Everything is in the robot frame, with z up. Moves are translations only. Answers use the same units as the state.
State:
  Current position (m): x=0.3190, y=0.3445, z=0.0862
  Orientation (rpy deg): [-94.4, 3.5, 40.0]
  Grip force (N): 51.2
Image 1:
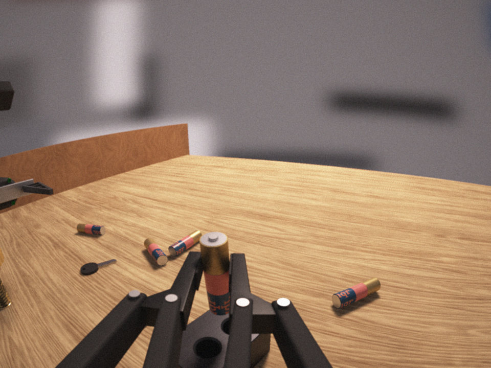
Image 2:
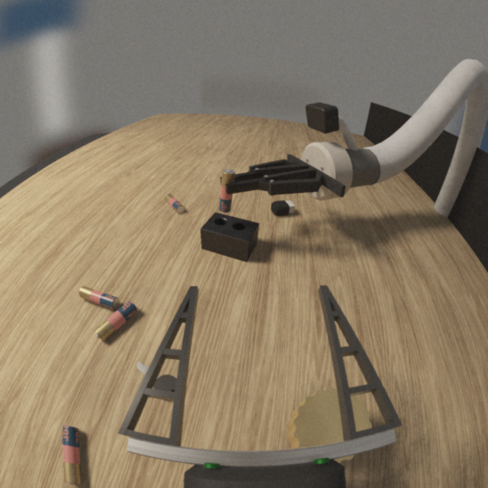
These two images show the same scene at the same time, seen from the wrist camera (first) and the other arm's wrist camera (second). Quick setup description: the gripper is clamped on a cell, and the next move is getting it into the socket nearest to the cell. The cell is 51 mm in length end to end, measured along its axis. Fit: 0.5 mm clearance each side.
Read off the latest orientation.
[-94.4, 3.5, 40.0]
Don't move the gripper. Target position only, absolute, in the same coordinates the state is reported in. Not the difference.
x=0.3190, y=0.3445, z=0.0862
